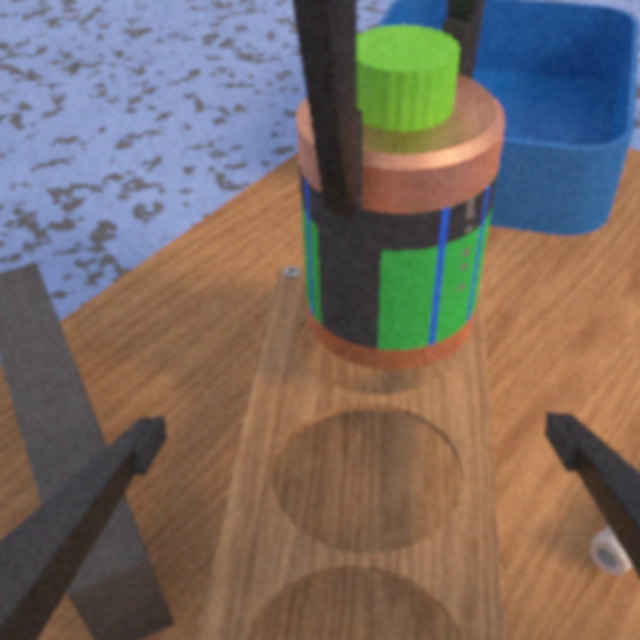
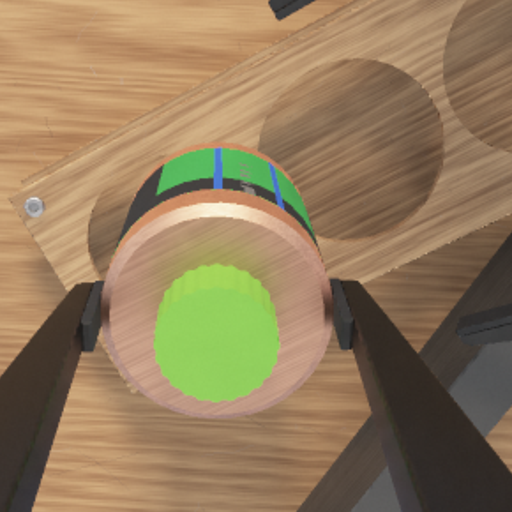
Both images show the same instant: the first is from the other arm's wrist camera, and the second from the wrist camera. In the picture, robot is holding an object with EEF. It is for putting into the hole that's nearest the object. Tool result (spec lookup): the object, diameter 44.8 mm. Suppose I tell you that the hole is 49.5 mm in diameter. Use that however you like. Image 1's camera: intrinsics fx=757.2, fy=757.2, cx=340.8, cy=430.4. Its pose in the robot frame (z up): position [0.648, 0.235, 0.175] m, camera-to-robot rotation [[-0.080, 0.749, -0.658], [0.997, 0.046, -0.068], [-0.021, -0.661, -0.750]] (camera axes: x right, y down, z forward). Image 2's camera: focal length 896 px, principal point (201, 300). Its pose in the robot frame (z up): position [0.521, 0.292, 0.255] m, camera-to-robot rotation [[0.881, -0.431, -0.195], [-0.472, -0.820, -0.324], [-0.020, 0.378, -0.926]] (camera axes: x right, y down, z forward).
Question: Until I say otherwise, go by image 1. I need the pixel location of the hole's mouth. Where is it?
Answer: (377, 336)
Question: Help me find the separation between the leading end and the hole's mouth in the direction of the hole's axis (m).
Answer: 0.020 m
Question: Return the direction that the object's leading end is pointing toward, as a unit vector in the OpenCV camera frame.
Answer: [0.01, 0.66, 0.75]
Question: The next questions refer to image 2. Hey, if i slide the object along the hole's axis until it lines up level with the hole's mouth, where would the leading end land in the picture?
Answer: (217, 206)
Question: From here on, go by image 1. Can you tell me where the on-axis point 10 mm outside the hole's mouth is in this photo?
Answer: (378, 311)
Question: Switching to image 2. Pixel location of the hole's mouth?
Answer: (176, 242)
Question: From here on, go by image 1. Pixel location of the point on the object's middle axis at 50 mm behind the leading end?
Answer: (398, 145)
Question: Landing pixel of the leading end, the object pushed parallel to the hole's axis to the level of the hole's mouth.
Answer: (388, 370)
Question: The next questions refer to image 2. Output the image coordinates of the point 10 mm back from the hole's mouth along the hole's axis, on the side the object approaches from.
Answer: (174, 254)
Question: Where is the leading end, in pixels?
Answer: (217, 229)
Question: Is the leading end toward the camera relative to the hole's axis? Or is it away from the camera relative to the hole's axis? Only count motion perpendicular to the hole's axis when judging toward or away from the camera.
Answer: toward
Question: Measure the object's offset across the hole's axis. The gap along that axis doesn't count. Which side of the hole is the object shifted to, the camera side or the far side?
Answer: The camera side, 11 mm.
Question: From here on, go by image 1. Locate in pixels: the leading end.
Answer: (389, 317)
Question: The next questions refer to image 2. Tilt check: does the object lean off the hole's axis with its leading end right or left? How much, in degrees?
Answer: right, 0.1°
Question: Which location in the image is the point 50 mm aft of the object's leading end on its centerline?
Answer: (216, 302)
